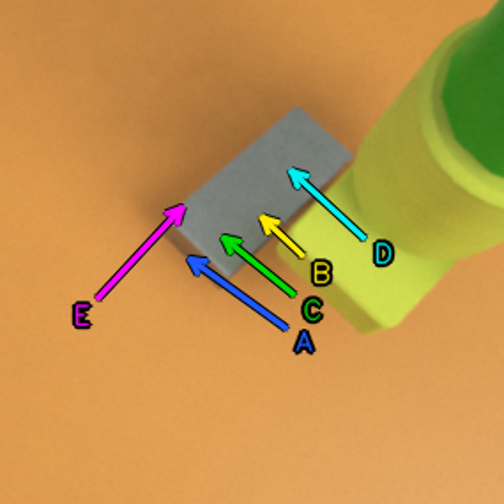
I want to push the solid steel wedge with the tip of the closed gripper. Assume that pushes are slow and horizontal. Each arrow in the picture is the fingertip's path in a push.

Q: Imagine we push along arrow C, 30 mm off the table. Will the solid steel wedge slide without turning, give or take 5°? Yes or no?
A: No

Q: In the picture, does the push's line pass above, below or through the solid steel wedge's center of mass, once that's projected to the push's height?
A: Below it

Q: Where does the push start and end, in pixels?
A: From (293, 294) to (224, 238)
